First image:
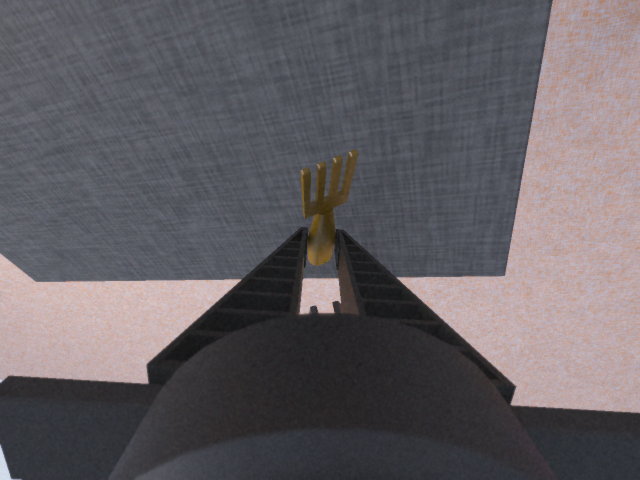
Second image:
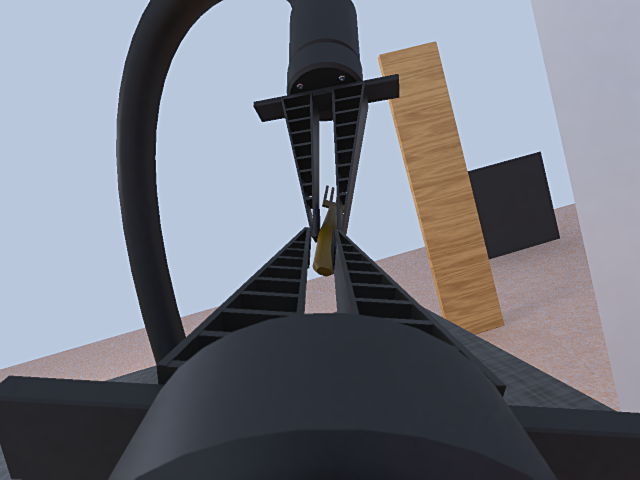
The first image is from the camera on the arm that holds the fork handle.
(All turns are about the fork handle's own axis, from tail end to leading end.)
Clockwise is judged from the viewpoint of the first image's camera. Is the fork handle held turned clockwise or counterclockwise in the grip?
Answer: Counterclockwise
